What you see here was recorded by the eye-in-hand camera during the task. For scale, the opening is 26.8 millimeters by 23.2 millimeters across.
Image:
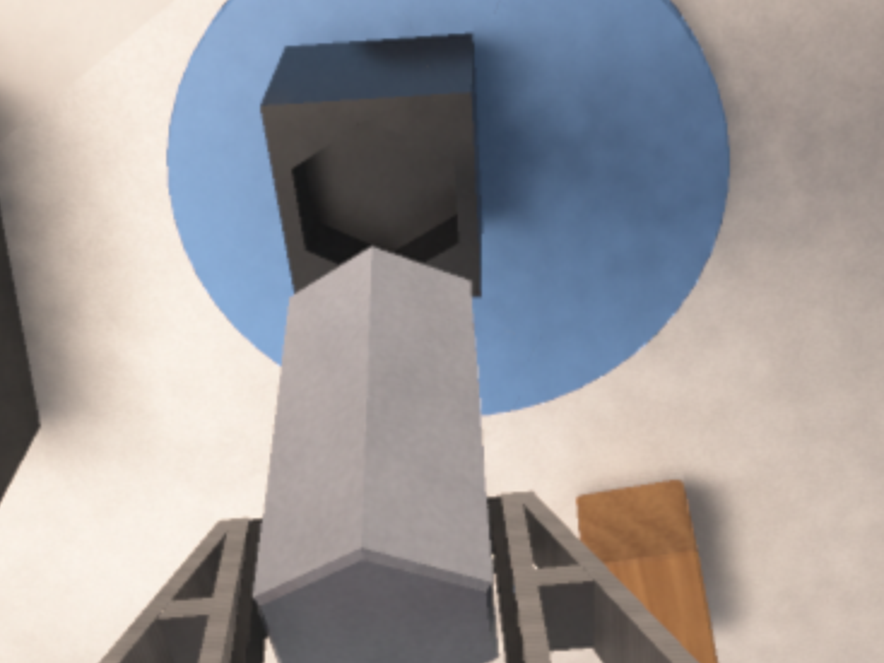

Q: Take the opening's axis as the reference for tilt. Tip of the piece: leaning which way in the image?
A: Left

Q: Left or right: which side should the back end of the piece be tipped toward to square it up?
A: Left

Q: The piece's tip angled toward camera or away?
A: toward

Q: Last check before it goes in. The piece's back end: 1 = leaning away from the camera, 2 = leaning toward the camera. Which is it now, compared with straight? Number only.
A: 1

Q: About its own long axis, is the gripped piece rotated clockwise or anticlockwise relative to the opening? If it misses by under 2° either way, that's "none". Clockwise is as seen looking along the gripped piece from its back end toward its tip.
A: none

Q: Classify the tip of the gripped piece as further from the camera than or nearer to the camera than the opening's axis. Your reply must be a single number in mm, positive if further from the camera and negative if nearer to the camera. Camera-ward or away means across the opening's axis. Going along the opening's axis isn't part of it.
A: -5.7

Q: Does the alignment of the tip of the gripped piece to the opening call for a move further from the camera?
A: yes
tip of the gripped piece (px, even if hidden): (385, 325)
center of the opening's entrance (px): (376, 206)
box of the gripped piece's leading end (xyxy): [298, 252, 470, 389]
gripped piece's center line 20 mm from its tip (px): (383, 456)
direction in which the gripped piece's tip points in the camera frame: [0.01, -0.71, 0.71]
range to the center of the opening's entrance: 15.3 cm
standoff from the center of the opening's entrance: 37.4 mm
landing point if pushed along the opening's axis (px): (406, 175)
